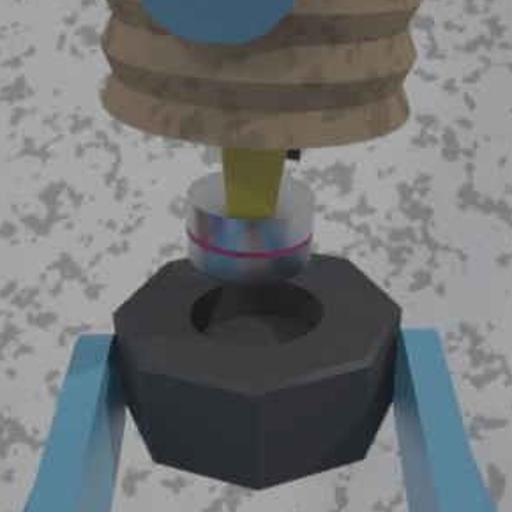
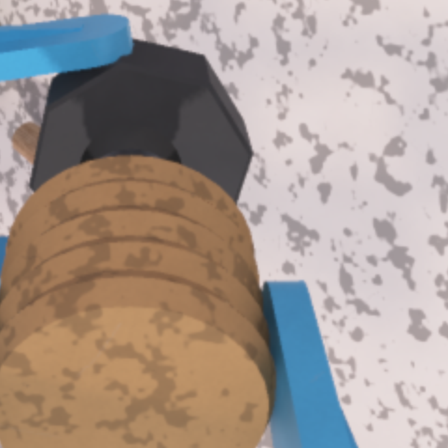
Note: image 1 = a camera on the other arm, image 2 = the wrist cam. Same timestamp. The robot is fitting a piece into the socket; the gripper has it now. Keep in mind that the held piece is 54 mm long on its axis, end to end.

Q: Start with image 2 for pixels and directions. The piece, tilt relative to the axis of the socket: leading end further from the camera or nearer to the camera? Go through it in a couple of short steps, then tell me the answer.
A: If it were straight, the piece would be seen about 27° from end-on
It's seen about 31° from end-on
Its back end leans 31 - 27 = 4° further from the camera, so its leading end points nearer to the camera
So: Nearer
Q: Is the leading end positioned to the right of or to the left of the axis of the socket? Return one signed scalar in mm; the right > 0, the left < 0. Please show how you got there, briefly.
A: Leading end at (130, 189), socket at (130, 172)
Gap along the axis ≈ 8.3 mm
Pushed straight in, it lands at (130, 168)
Its miss has a component of 0.1 px to the right
Scale that way ≈ 5.71 px/mm
Offset = 0.1 / 5.71 = 0.0 mm
So: 0.0
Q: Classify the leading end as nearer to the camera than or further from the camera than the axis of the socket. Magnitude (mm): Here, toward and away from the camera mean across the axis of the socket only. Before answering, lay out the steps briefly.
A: Image 2: leading end at (130, 189), socket at (130, 172)
Image 1: leading end at (248, 256), socket at (256, 311)
Let g be the gap along the axis, d the offset away from image 2's camera, and s the offset to the right in image 2
s ≈ 0.0 mm
In image 2 it looks 2.8 mm out along the axis: 0.43 g + 0.9 d = 2.8
In image 1 it looks 7.2 mm out along the axis: 0.86 g - 0.09 d + 0.5 s = 7.2
Solving: g = 8.3 mm, d = -0.8 mm
So: Nearer, 0.8 mm
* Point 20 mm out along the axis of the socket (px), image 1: (252, 173)
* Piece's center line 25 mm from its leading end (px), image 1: (257, 71)
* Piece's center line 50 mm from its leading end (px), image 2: (129, 396)
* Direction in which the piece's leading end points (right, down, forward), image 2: [-0.01, -0.64, 0.77]
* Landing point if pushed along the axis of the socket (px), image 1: (250, 310)
